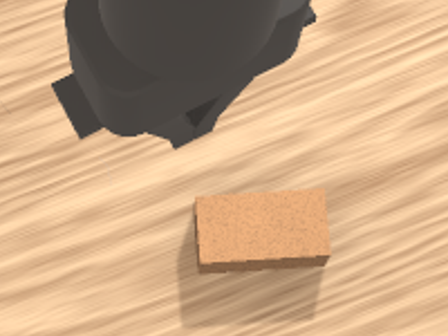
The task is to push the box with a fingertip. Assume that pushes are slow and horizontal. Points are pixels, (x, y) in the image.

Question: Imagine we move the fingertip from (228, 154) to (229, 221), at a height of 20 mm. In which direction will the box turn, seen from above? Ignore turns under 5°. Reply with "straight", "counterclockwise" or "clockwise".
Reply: counterclockwise
